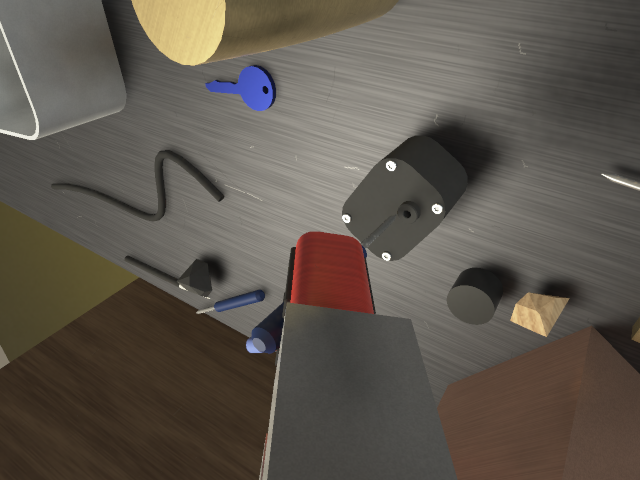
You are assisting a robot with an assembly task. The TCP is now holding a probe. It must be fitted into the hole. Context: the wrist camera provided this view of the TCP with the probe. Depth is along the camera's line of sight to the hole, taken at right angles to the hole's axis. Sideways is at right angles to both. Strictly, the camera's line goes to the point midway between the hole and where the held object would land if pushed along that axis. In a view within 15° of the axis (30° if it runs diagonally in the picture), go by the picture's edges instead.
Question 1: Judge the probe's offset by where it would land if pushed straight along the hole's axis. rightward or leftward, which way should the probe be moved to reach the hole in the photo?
rightward
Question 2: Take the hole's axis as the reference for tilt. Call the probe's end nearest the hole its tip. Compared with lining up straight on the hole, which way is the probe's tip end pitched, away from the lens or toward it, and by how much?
Away from the lens, 4°
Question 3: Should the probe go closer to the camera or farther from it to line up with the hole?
Closer
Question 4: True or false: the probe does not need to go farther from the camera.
True
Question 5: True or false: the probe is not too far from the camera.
False
